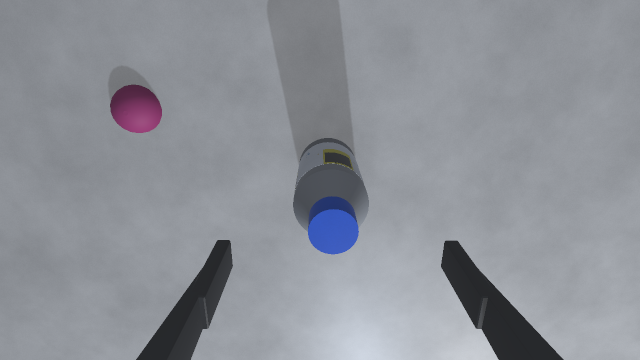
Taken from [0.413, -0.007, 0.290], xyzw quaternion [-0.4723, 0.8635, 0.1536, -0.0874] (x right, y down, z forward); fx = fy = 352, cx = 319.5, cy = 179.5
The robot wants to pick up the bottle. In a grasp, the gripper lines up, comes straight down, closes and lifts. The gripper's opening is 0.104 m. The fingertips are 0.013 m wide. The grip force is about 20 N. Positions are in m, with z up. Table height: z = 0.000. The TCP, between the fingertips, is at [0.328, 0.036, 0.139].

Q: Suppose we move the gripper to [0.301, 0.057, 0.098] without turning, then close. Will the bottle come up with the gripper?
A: No.

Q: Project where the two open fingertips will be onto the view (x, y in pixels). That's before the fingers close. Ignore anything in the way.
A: [248, 264] and [410, 264]

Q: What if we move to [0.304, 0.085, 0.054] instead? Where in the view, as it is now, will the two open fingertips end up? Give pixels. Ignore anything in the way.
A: [226, 246] and [361, 246]

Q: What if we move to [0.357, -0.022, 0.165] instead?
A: [293, 161] and [572, 162]

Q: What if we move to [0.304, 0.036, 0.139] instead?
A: [261, 288] and [463, 288]

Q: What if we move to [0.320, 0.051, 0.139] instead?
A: [218, 279] and [422, 280]
